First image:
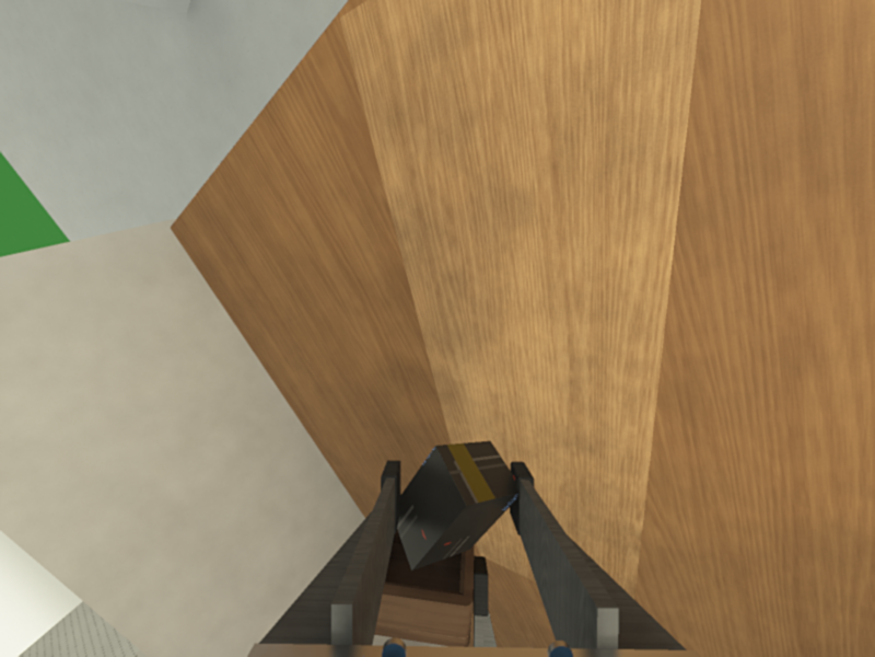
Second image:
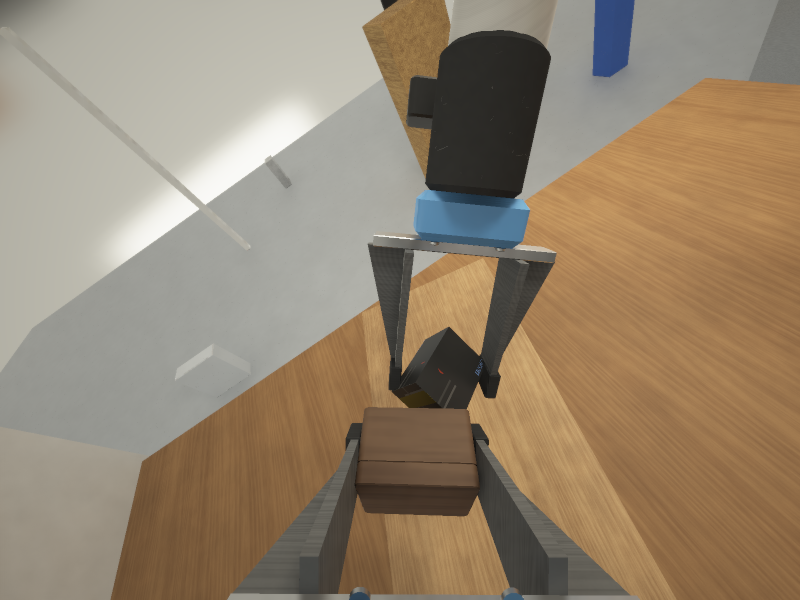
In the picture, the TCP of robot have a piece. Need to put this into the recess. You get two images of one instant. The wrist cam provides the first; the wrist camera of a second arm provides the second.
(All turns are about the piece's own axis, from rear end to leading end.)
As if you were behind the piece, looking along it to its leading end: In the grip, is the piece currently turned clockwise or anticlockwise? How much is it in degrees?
anticlockwise, 30°
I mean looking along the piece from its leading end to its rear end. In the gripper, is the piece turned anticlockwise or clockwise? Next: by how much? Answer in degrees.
clockwise, 30°
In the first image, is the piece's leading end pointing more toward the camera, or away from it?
away
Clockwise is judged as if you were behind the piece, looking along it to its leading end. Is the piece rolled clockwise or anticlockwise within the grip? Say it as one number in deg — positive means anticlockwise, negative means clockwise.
30
